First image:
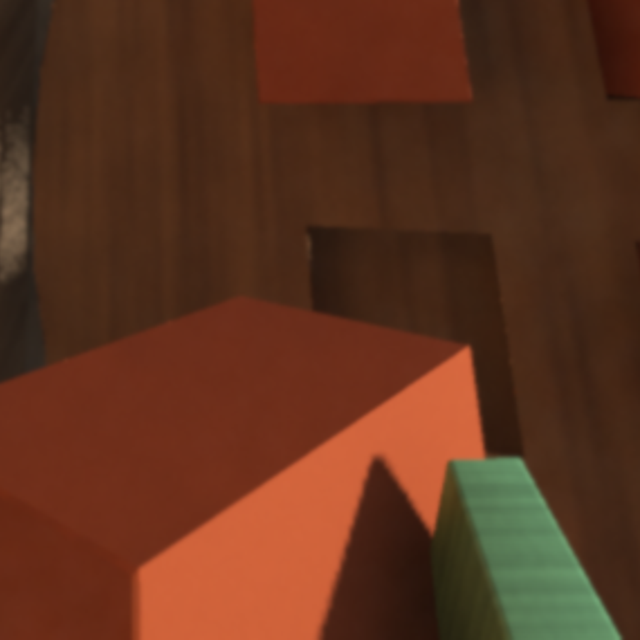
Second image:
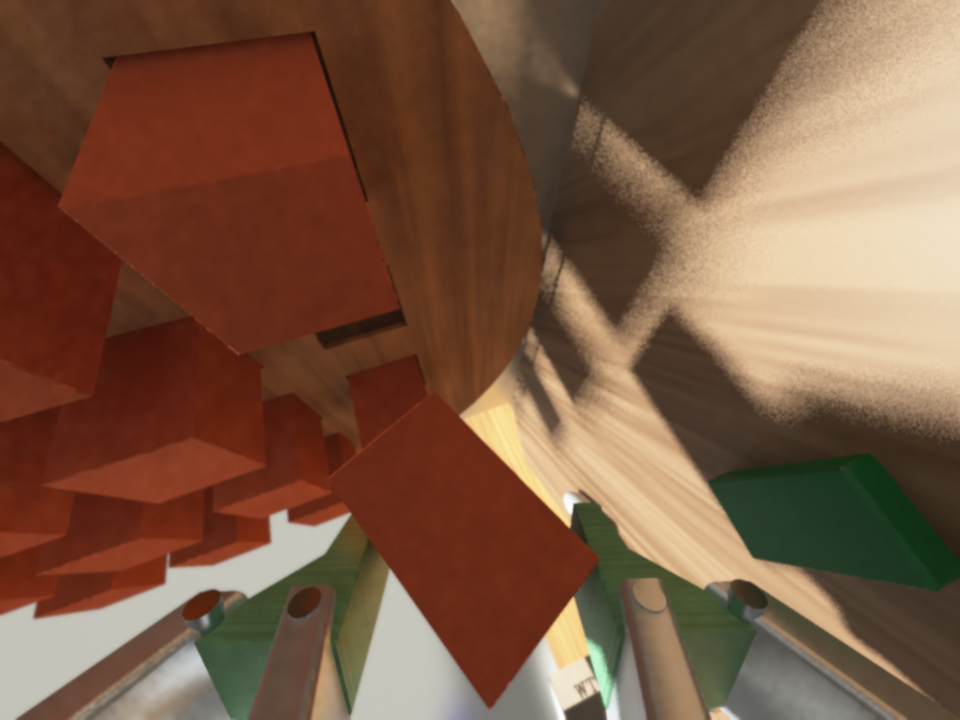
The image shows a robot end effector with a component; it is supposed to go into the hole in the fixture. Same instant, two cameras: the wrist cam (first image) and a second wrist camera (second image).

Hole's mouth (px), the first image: (406, 332)
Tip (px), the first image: (357, 471)
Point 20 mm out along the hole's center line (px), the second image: (366, 364)
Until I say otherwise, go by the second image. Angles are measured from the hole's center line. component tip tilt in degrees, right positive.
-23
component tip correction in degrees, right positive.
23
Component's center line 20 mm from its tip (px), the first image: (236, 564)
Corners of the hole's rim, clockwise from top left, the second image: (280, 292), (388, 264), (407, 325), (324, 349)
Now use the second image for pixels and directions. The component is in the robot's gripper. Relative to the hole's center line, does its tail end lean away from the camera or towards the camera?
Towards
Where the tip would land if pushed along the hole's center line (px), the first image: (389, 333)
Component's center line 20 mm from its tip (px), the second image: (452, 514)
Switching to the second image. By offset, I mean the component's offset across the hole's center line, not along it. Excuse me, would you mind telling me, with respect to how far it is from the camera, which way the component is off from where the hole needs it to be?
Too near the camera
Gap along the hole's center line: 46.4 mm
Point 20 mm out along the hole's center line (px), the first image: (399, 378)
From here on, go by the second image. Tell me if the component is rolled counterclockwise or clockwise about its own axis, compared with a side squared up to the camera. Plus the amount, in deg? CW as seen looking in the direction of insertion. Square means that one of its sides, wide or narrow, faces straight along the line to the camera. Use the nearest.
1° clockwise
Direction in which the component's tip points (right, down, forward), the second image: [-0.70, -0.62, 0.37]
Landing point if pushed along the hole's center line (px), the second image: (361, 308)
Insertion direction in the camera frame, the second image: [-0.35, -0.81, 0.46]
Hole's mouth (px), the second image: (353, 311)
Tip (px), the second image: (397, 449)
